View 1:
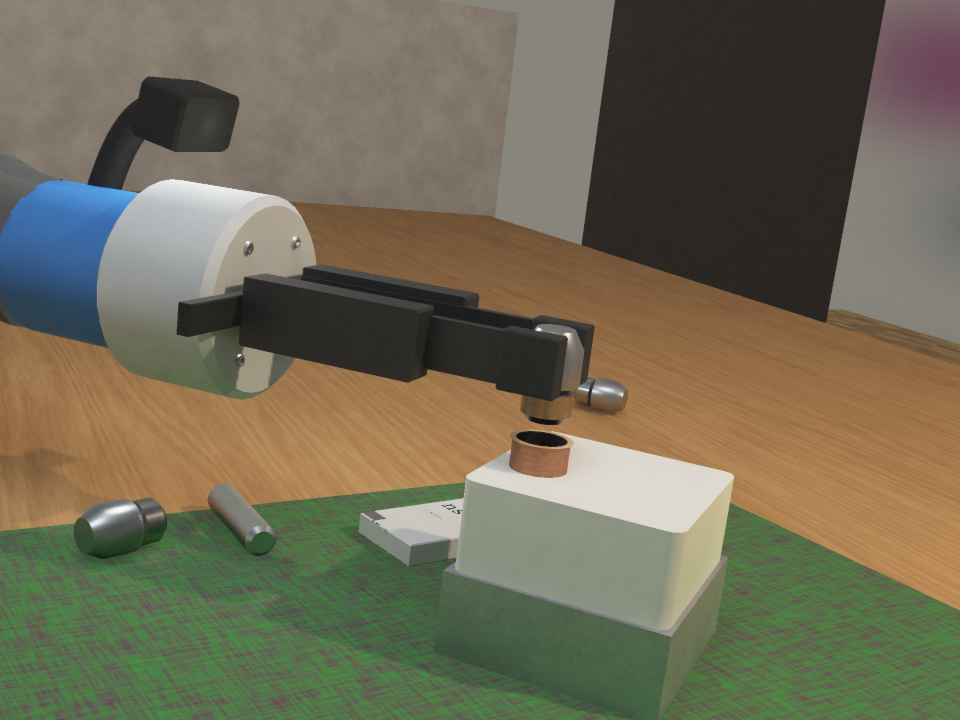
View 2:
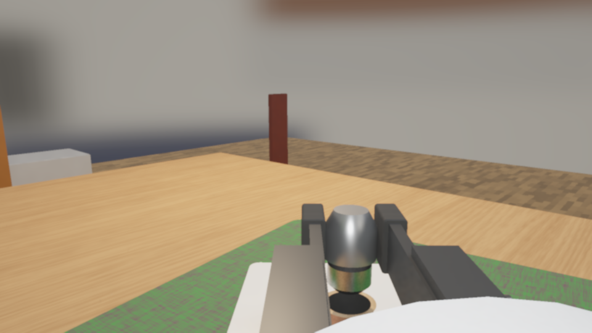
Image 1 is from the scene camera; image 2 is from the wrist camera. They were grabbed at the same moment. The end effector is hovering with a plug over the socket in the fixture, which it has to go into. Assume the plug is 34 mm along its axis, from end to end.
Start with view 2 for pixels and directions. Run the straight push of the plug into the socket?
Yes. It's lined up and straight, so guide it straight in.
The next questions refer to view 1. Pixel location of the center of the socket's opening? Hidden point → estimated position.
(541,438)
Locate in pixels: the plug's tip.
(544,419)
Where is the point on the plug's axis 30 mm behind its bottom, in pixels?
(555,340)
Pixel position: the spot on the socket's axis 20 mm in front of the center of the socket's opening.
(548,386)
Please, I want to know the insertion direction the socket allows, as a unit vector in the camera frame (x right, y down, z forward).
[-0.12, 0.97, 0.22]
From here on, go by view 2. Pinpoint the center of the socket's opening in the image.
(348,302)
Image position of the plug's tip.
(348,287)
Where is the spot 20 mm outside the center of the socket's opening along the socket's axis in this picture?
(349,259)
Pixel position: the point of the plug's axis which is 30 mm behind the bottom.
(350,219)
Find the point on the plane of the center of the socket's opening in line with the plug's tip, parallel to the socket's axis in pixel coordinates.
(348,302)
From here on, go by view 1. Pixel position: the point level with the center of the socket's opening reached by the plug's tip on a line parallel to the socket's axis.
(541,438)
